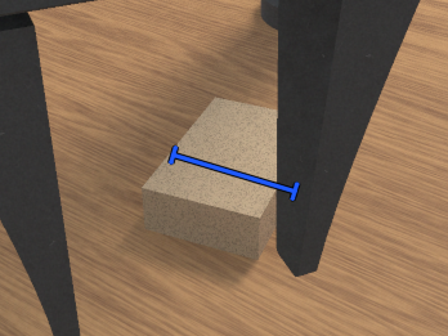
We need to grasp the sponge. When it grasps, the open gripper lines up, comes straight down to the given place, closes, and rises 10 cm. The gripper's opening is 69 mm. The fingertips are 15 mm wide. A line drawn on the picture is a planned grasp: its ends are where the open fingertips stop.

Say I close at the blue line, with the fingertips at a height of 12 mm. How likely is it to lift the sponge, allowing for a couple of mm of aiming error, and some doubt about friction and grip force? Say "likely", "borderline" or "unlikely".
likely
